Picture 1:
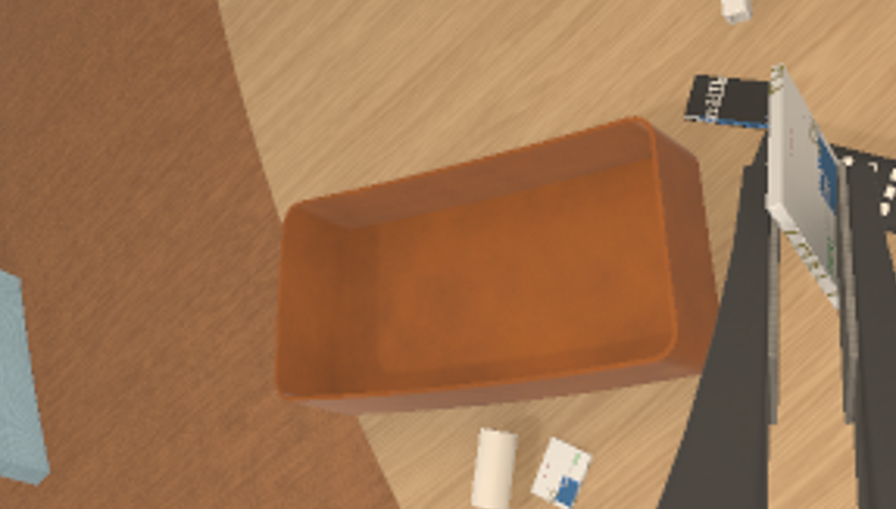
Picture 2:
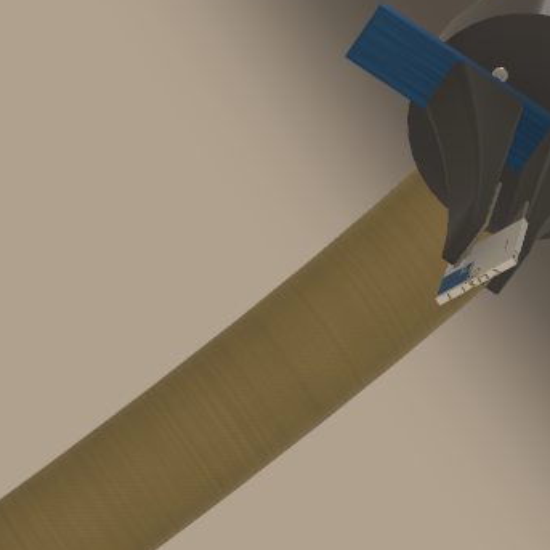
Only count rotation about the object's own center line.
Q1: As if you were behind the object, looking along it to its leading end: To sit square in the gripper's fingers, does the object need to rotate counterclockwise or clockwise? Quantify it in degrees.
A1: Clockwise, 24 degrees

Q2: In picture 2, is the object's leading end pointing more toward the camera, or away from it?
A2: Toward

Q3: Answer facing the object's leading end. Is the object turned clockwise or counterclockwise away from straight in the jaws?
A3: Clockwise
